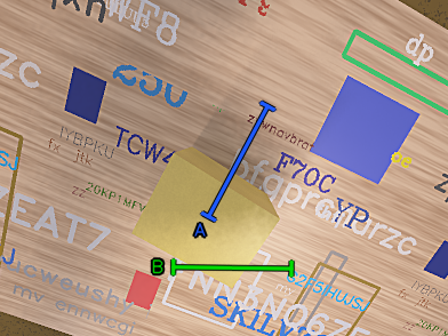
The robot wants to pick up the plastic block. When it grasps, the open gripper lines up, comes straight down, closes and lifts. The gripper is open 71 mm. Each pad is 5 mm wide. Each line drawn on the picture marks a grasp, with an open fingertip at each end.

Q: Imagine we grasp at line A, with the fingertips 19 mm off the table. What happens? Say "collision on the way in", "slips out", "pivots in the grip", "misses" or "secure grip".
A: collision on the way in
